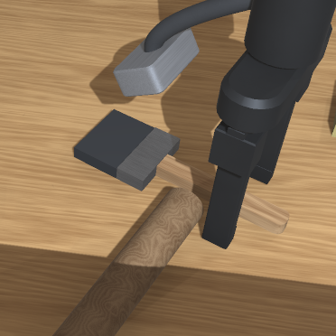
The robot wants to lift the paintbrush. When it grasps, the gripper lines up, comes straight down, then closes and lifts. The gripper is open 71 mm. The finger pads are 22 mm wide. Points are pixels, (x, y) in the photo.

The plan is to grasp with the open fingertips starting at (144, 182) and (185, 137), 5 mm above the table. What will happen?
A finger hits the paintbrush on the way in.
